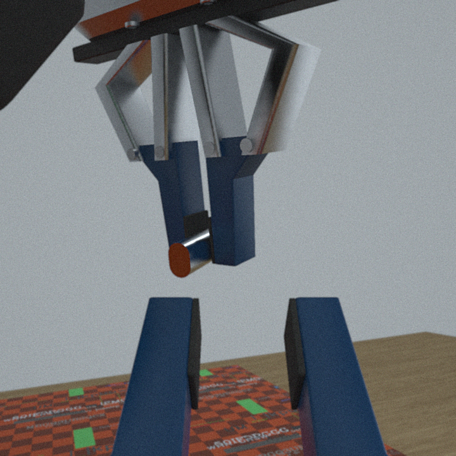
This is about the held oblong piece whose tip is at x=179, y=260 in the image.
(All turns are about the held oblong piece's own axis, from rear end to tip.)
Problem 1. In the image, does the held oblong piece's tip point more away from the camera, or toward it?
toward

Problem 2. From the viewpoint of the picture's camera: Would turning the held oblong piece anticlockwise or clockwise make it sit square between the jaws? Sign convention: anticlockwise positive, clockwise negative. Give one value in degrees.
0
